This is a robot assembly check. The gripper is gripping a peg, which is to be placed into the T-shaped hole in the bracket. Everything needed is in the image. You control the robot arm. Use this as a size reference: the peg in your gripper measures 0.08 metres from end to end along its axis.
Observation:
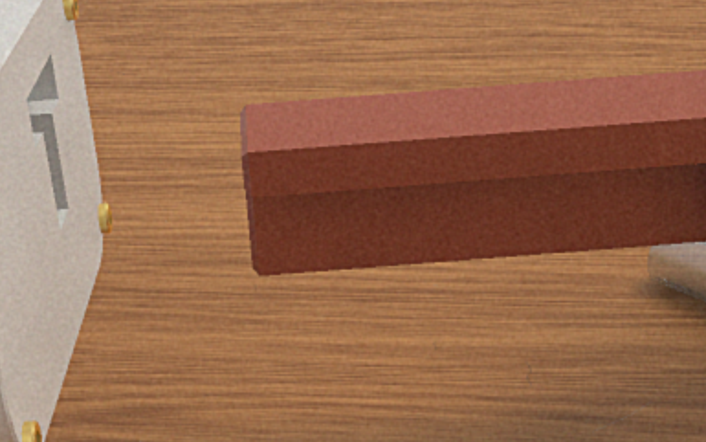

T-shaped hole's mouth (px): [52, 149]
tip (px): [246, 198]
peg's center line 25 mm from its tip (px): [415, 185]
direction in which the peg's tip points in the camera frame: [-1.00, 0.08, -0.02]
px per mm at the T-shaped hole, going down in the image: 7.1
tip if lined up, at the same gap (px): [239, 134]
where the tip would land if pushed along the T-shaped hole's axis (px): [62, 212]
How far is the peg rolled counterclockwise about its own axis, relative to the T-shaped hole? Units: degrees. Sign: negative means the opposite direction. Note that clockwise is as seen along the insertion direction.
0
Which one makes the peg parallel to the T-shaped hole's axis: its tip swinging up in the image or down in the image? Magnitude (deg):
0°
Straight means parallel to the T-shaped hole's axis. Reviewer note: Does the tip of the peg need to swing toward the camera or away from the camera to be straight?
The tip needs to swing 4° away from the camera.
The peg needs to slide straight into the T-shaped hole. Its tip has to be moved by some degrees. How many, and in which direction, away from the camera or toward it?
4 degrees, away from the camera.
